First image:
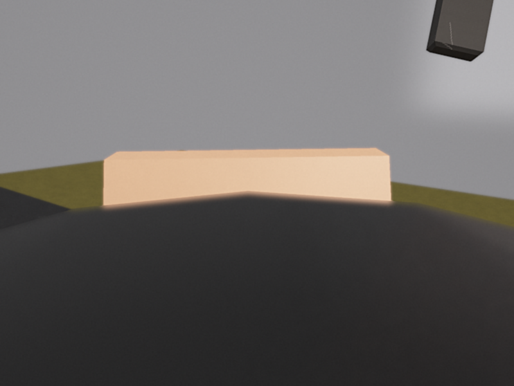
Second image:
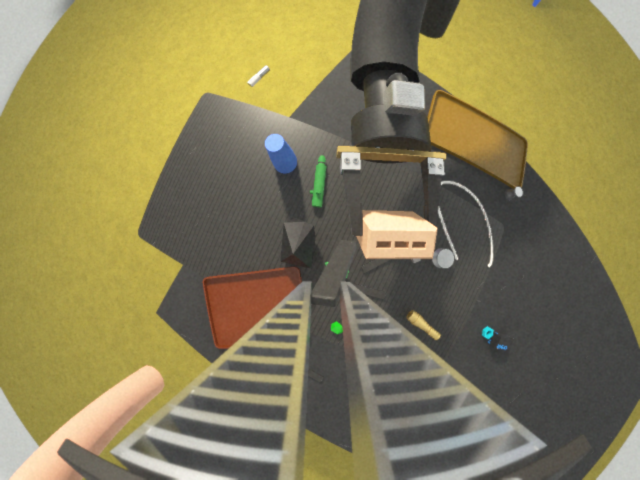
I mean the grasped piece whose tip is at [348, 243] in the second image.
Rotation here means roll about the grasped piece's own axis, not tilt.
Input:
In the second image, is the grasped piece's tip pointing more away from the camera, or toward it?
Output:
away
